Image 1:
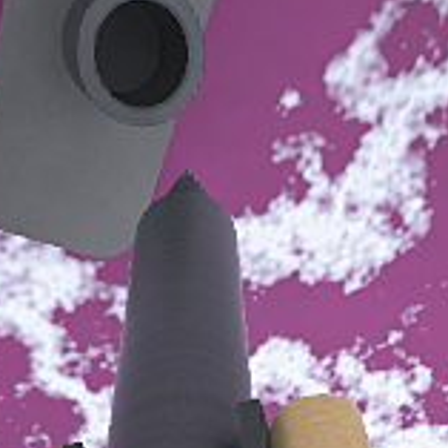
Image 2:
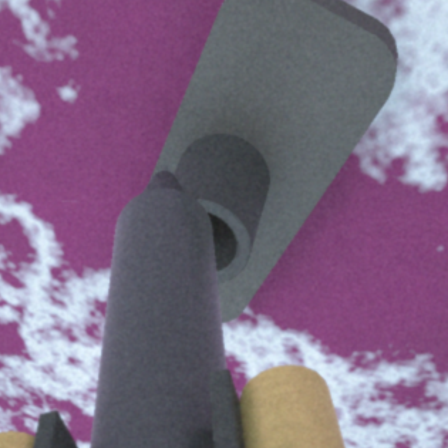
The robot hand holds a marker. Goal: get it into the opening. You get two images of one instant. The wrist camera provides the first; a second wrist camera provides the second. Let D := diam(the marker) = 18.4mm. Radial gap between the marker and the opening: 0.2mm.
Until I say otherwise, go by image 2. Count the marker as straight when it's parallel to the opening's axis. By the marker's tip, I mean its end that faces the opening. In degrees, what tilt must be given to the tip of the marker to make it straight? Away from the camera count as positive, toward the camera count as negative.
-13.7°

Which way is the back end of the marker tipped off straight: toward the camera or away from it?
The back end is tipped toward the camera.

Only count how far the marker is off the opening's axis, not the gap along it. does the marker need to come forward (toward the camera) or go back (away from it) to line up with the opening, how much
back, 18 mm

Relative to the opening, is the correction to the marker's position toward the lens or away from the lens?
Away from the lens

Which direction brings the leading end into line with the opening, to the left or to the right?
right

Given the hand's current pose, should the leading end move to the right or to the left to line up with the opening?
right

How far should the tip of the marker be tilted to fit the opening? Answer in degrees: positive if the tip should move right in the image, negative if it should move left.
+10.6°

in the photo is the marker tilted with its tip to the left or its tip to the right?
left
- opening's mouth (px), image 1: (142, 55)
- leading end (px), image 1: (187, 173)
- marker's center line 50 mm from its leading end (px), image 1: (185, 296)
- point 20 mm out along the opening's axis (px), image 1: (164, 64)
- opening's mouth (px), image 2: (199, 245)
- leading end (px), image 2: (164, 168)
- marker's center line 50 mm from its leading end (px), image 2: (163, 288)
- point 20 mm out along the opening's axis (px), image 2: (180, 297)
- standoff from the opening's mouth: 3 mm
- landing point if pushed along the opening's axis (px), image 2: (167, 160)
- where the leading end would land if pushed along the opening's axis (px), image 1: (183, 170)
